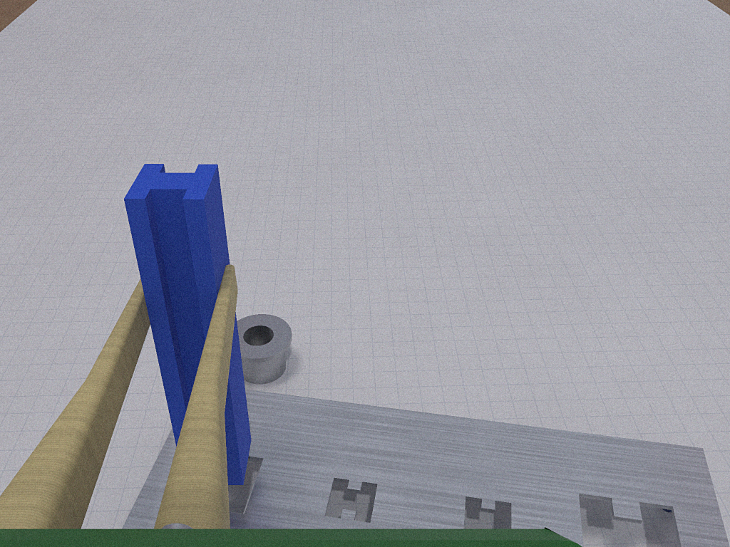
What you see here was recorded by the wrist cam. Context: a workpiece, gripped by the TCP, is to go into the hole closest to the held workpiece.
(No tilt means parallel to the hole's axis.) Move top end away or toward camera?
toward
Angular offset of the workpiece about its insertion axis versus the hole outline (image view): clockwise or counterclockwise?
counterclockwise
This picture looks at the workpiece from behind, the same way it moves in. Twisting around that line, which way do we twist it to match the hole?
Clockwise.
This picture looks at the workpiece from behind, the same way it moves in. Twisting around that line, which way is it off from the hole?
Counterclockwise.
